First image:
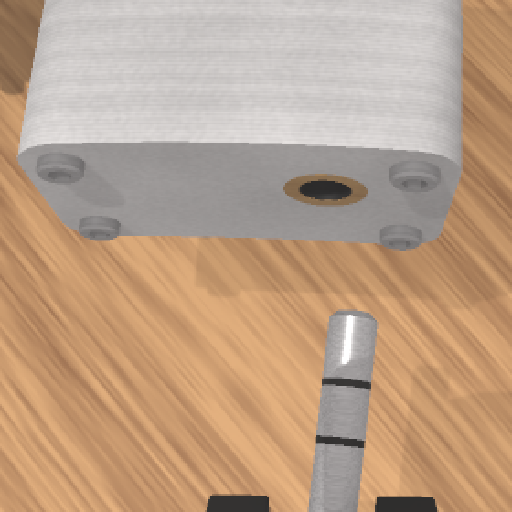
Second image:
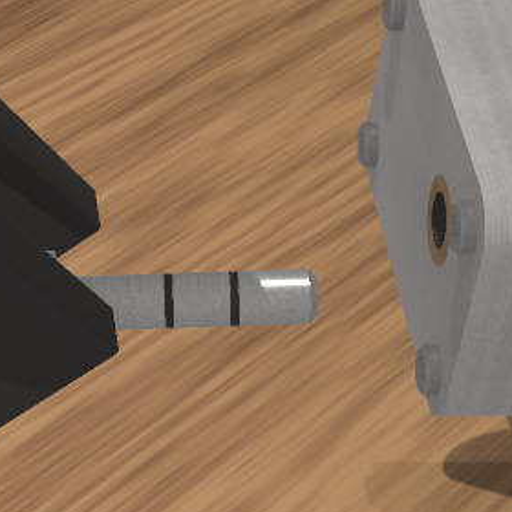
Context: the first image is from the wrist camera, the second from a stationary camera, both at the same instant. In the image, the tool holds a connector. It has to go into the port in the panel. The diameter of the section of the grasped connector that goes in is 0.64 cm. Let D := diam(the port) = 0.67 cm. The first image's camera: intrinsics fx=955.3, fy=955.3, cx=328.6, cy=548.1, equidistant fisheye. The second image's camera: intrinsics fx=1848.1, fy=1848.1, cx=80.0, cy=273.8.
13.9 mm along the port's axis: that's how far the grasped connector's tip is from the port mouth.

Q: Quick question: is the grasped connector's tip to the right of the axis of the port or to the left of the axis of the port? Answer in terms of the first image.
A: Right

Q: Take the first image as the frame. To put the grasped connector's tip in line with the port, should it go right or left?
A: Left

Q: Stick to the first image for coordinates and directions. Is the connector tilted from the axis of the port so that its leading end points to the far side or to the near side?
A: Near side

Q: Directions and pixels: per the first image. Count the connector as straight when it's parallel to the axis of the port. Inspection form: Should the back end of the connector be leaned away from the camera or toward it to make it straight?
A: The back end should be leaned 5.6° toward the camera.

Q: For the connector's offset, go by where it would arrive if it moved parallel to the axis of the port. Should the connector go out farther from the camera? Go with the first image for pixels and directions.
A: No

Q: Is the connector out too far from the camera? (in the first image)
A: Yes

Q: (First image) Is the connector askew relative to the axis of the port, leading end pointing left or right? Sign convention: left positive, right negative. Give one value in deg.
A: -3.3

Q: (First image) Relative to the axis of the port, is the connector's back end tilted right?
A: No

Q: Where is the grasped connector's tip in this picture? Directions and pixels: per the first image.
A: [354, 312]

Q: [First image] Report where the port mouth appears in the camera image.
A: [325, 190]

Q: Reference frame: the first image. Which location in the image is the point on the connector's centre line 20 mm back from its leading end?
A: [337, 465]

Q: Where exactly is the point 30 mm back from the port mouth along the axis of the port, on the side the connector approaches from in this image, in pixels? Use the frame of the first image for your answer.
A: [312, 424]

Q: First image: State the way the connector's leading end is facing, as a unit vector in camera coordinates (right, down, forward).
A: [0.11, -0.99, -0.08]

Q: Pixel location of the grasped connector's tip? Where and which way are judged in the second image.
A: [316, 296]

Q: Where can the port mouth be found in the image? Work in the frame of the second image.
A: [439, 220]

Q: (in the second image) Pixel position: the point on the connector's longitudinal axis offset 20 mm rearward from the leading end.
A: [142, 301]

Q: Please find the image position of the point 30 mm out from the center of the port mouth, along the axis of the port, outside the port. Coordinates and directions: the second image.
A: [179, 219]

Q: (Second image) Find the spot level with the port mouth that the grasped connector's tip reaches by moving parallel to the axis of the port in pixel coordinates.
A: [434, 296]

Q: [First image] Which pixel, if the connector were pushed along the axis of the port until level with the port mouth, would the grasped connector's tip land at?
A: [358, 214]

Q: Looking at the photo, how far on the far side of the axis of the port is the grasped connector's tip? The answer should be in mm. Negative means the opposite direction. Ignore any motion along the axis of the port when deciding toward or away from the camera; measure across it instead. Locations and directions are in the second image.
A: +1.8

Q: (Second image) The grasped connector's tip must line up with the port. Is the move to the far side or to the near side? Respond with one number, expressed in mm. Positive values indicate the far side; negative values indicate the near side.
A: -1.8
